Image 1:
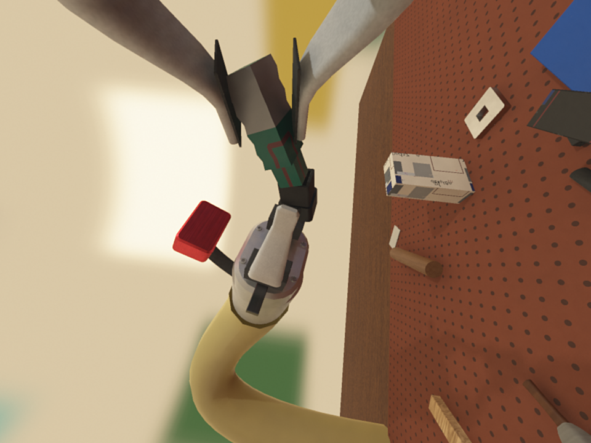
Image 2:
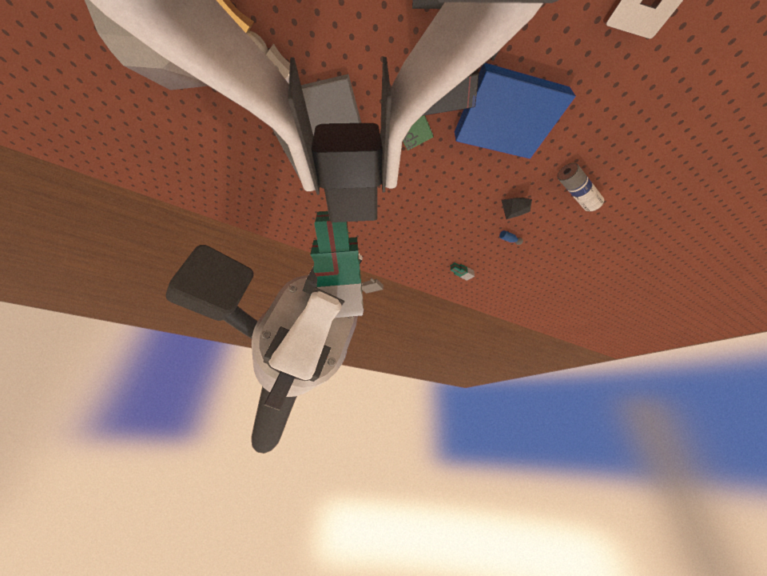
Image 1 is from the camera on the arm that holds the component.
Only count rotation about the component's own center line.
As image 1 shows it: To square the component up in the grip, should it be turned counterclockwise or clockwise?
Counterclockwise
